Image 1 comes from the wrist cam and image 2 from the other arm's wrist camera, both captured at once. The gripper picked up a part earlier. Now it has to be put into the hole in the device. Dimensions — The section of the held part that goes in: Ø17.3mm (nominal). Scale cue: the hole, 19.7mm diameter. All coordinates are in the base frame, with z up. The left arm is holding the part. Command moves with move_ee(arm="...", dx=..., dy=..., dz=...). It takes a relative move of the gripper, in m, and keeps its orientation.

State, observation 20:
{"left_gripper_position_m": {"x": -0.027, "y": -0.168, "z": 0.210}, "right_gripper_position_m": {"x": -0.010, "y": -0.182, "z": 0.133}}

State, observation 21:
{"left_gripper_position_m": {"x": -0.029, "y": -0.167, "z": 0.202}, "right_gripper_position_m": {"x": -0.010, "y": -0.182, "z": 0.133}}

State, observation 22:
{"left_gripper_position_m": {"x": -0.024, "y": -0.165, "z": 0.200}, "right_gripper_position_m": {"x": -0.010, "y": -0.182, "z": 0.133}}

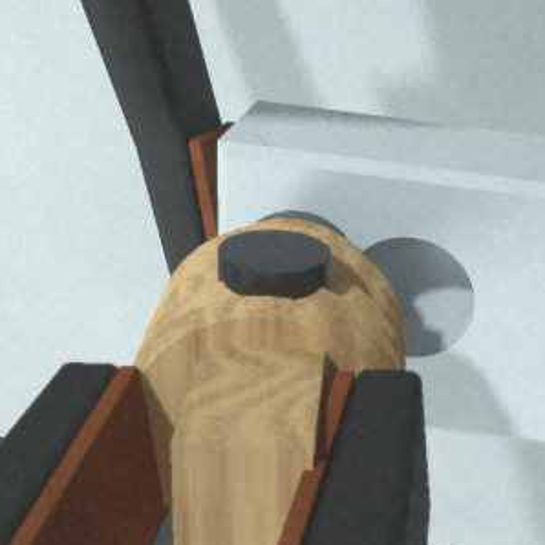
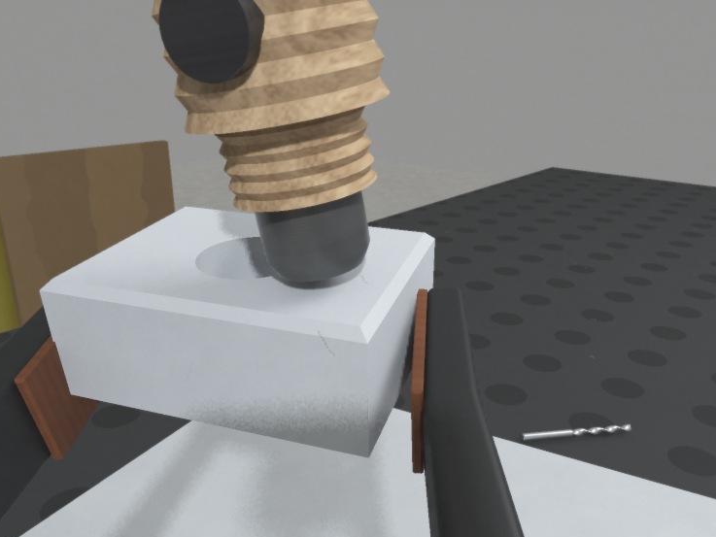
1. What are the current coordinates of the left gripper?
{"x": -0.024, "y": -0.165, "z": 0.200}
